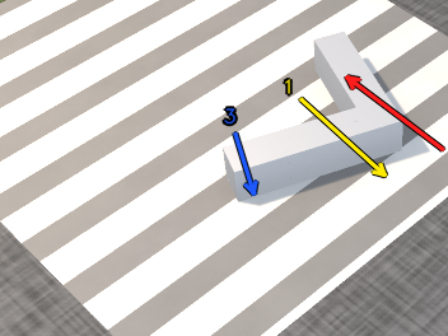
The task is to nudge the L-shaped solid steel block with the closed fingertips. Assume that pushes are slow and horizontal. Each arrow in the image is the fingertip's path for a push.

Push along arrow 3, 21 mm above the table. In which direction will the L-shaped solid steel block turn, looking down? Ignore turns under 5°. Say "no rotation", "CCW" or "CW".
CCW
